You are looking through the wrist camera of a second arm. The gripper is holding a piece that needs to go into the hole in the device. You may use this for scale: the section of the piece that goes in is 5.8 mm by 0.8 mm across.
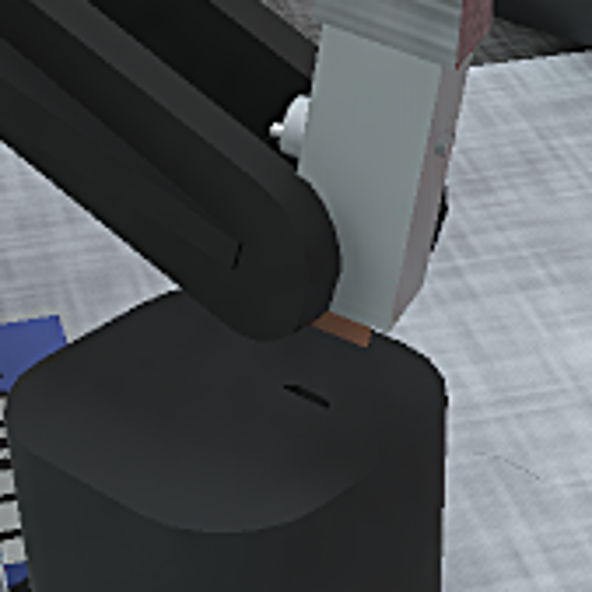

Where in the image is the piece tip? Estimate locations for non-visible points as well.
(341, 334)
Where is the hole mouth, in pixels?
(308, 395)
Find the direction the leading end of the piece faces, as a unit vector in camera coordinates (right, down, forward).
[-0.12, 0.66, 0.74]
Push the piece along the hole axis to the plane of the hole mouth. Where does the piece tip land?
(342, 437)
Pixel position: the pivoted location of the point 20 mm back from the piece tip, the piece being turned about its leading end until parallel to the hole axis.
(339, 137)
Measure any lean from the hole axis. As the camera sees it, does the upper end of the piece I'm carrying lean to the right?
Yes
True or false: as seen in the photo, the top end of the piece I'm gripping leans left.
False
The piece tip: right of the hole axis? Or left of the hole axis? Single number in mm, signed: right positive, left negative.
+3.3
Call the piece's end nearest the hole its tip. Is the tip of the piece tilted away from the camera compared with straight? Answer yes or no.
yes
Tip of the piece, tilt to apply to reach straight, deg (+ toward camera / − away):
7°
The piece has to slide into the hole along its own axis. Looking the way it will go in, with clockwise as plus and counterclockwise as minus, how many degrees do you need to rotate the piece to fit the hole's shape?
+18°
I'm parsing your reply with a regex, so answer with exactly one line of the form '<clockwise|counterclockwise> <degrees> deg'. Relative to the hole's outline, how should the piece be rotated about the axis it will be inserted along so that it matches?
clockwise 18 deg
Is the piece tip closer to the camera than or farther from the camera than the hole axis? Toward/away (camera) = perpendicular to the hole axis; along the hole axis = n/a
closer
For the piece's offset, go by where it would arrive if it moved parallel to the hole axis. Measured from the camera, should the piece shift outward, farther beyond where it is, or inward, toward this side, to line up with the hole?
Outward
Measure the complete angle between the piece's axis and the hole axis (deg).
11
